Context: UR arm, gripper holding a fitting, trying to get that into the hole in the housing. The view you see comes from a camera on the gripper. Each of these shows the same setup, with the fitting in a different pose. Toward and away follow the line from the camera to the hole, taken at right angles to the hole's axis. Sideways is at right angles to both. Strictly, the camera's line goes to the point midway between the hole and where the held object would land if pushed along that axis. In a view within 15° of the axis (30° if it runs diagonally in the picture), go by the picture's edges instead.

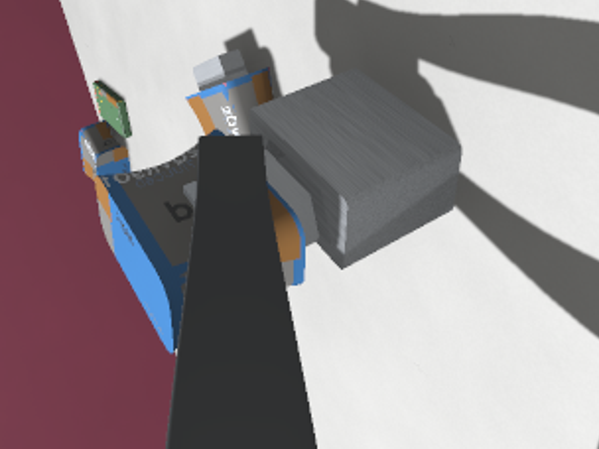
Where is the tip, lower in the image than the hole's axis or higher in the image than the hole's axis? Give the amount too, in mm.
0 mm
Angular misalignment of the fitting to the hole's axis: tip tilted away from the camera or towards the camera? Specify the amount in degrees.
0.0°
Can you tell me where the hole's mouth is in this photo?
(293, 184)

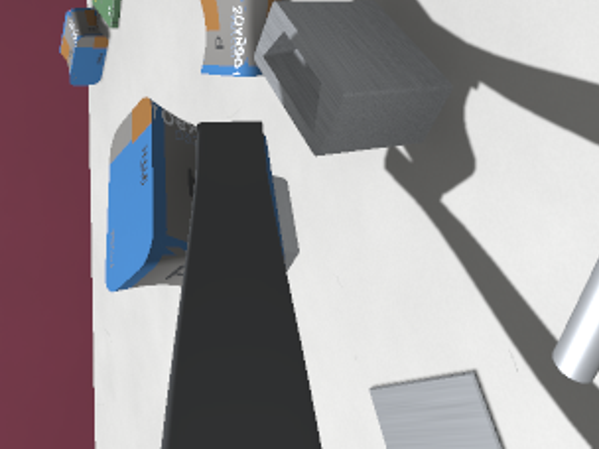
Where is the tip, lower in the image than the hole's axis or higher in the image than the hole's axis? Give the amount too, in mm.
lower, 34 mm
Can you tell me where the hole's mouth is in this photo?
(294, 74)

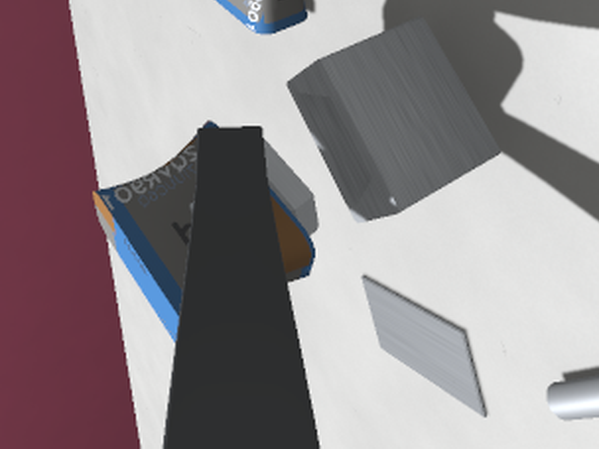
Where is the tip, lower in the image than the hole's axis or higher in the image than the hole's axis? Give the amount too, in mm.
lower, 1 mm
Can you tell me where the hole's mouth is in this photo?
(338, 142)

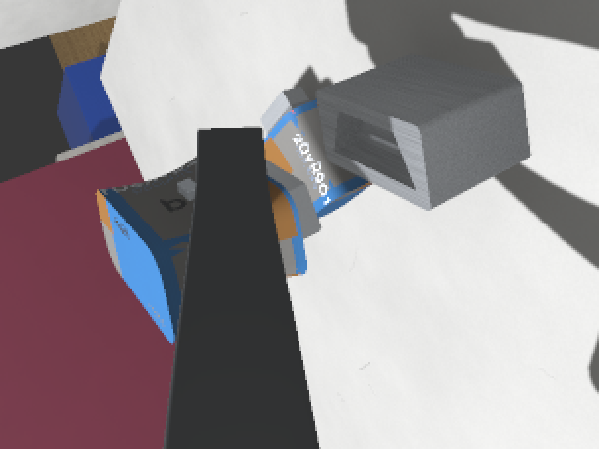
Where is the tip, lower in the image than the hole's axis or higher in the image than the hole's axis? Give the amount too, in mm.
lower, 1 mm
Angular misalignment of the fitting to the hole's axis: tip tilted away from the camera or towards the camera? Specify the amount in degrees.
towards, 0.6°
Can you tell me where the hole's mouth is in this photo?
(368, 145)
